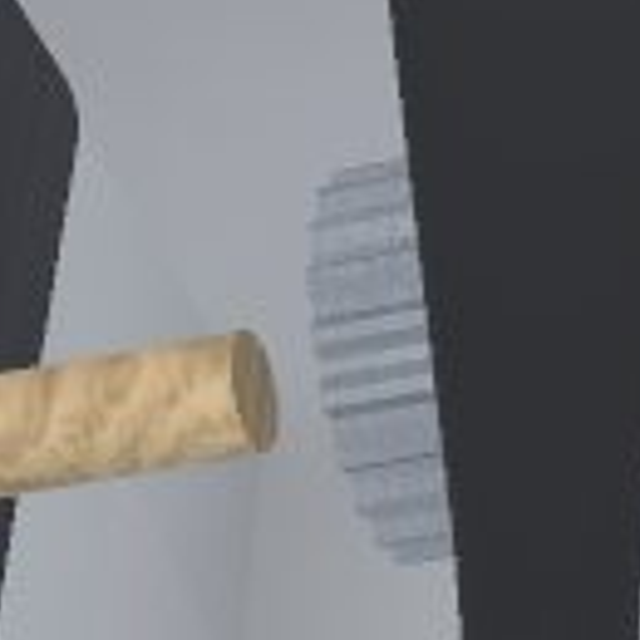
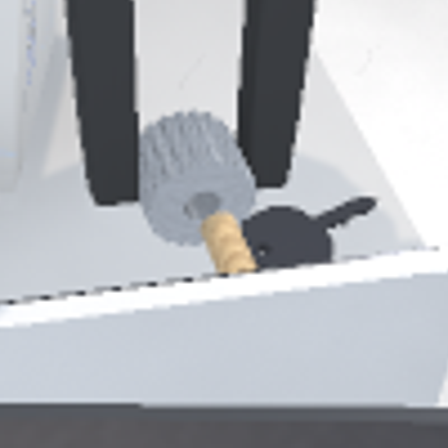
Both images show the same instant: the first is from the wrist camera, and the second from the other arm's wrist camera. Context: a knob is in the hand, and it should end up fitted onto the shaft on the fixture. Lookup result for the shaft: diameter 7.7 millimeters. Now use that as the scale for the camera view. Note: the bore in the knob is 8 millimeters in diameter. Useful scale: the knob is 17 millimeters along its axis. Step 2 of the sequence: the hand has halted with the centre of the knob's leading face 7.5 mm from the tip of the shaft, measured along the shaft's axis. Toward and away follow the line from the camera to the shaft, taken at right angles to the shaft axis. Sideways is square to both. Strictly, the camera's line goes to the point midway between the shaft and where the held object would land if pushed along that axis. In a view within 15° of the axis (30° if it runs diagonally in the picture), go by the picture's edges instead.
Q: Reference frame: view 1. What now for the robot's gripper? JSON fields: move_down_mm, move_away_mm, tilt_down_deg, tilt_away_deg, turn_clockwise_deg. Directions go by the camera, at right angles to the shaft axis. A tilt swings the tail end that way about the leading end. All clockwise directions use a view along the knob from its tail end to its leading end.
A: {"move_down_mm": 0.1, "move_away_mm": -1.5, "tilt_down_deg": 0, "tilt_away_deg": -1, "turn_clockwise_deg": 0}
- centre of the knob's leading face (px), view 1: (377, 368)
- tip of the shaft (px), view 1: (255, 390)
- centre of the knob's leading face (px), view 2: (202, 205)
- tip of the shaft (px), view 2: (218, 226)
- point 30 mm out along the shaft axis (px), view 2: (178, 132)
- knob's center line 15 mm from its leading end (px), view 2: (182, 159)
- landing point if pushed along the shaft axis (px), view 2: (212, 230)
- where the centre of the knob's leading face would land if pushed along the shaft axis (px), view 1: (262, 388)
